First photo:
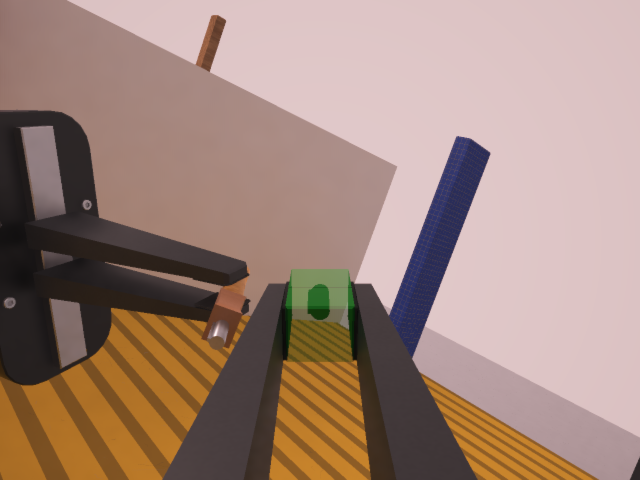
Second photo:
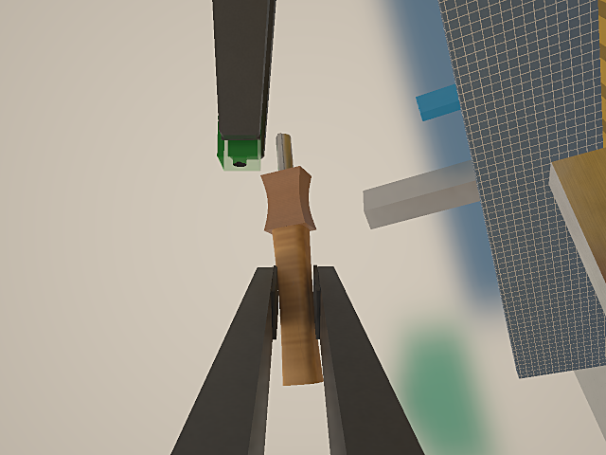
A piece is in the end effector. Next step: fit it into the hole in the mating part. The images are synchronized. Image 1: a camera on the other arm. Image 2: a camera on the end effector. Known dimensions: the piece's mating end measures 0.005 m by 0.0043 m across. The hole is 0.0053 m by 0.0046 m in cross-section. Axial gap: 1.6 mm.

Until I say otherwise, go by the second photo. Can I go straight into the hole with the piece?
Not yet. Swing the piece's tail end 4° left and 5° away from the camera, pivoting on its tip. Turn it 23° clockwise, as seen from its tail end. Shift the piece 13.2 mm left and 29.1 mm away from the camera. Then guide it straight in.
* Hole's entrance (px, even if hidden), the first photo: [319, 292]
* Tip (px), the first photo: [216, 343]
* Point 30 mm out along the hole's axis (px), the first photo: [319, 256]
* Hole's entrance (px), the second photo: [239, 164]
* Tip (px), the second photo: [283, 137]
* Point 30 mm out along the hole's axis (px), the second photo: [238, 252]
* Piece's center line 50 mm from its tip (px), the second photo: [297, 316]
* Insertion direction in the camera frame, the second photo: [-0.01, -0.98, 0.20]
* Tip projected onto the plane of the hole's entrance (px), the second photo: [283, 131]
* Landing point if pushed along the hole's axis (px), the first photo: [215, 345]
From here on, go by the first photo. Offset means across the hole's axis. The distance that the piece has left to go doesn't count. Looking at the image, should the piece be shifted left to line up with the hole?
No
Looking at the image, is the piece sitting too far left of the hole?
Yes
